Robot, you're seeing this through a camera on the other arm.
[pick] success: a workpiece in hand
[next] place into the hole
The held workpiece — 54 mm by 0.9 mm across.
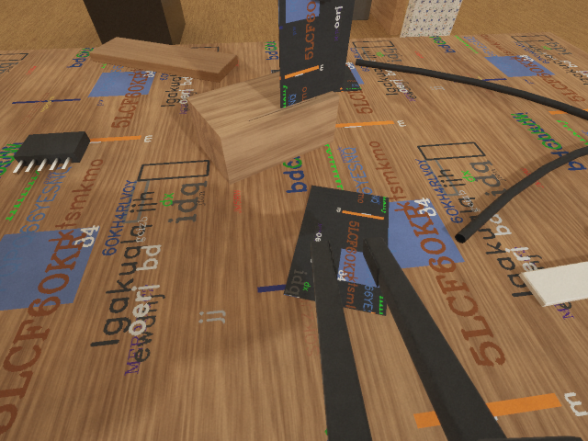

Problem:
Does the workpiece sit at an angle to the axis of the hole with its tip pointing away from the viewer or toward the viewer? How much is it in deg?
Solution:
0°
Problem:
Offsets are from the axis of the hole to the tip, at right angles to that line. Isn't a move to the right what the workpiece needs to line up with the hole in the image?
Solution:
No
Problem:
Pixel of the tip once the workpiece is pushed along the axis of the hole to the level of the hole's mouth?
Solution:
(312, 99)
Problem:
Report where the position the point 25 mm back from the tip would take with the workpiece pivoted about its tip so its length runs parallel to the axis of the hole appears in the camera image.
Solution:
(315, 60)
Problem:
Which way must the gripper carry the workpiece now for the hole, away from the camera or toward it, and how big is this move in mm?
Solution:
Toward the camera, 13.0 mm.
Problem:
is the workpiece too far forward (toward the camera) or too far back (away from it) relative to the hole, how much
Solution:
too far back, 13.0 mm
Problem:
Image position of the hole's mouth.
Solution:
(283, 108)
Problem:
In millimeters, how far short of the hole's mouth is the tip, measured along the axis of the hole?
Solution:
1.5 mm
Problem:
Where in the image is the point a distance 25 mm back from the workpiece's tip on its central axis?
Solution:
(315, 60)
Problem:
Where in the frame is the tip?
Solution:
(312, 97)
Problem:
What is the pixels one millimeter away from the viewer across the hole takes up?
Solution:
0.8
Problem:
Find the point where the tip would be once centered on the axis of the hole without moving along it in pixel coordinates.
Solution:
(283, 106)
